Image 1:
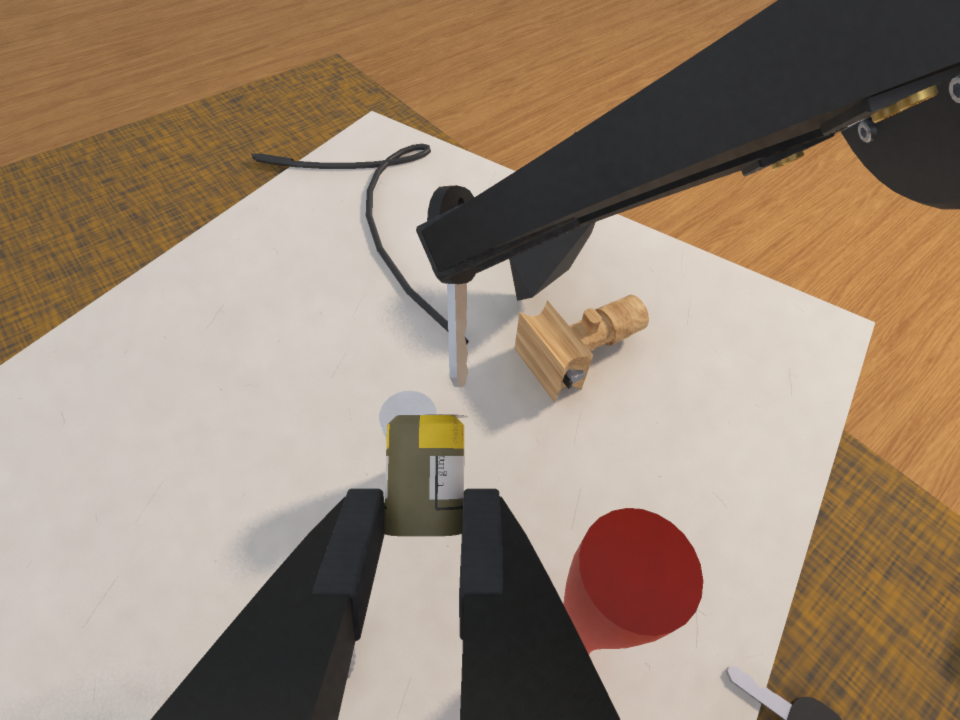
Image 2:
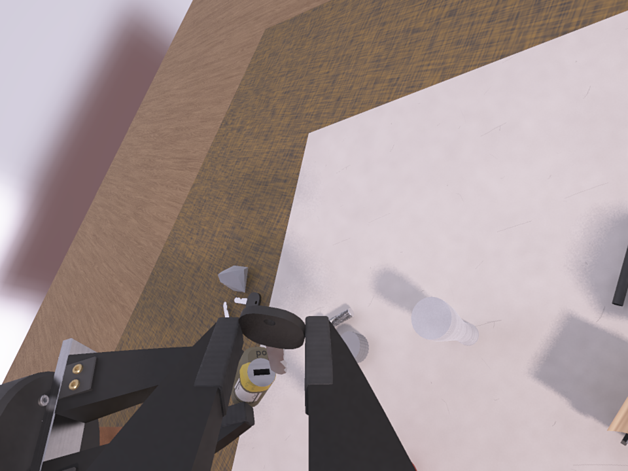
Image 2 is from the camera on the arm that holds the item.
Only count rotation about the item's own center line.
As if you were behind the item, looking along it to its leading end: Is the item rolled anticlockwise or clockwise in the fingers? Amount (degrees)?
clockwise, 12 degrees
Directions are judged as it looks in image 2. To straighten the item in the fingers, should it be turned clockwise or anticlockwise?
anticlockwise
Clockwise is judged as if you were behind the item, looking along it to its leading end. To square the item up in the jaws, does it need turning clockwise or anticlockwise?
anticlockwise
